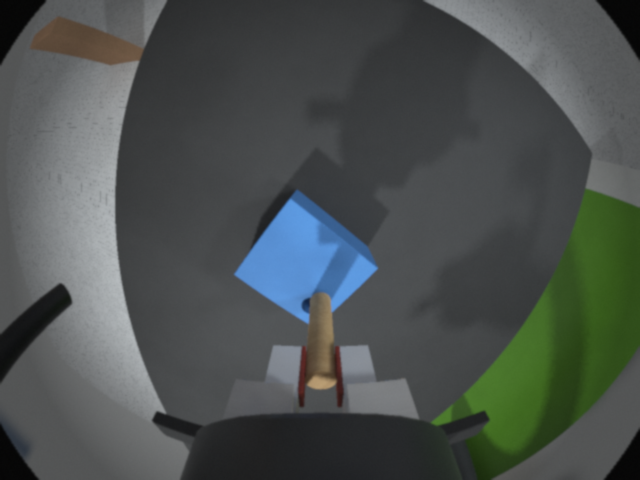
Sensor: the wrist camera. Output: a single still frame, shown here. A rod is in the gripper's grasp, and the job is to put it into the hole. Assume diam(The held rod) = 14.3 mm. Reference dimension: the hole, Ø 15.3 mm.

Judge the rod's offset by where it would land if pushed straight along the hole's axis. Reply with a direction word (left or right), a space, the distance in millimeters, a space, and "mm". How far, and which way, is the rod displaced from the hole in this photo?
right 6 mm
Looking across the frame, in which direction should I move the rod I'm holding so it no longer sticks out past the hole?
To the left.
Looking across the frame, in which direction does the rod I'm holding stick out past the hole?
To the right.
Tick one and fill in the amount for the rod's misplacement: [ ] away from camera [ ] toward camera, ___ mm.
Toward camera, 6 mm
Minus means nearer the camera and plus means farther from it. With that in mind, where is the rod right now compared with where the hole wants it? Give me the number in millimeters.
-6 mm
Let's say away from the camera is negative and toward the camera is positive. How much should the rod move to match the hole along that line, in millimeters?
-6 mm
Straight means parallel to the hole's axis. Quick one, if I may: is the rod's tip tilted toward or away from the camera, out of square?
Away
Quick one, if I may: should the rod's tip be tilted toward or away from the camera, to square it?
Toward
